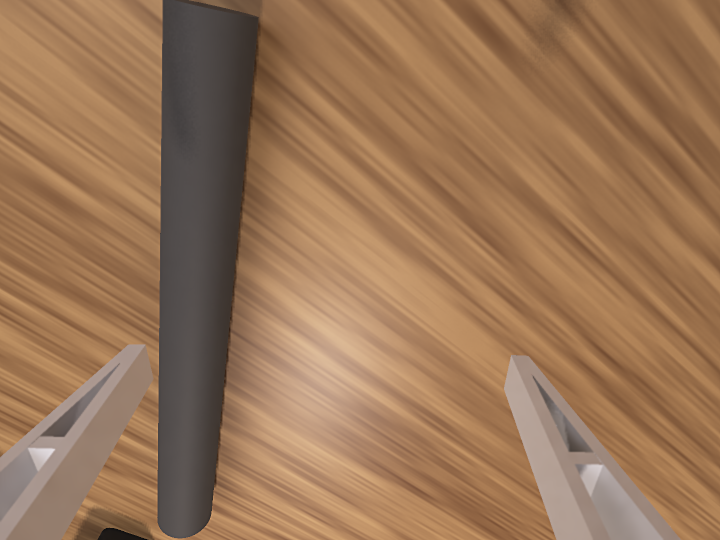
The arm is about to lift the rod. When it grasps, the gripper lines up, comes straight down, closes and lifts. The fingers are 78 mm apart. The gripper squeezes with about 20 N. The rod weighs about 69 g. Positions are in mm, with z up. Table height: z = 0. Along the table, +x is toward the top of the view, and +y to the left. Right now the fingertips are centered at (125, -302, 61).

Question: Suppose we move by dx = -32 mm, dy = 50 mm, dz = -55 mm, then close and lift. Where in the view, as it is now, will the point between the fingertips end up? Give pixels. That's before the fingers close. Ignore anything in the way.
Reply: (201, 337)

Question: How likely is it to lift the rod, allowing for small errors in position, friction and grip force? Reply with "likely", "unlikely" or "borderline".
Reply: likely
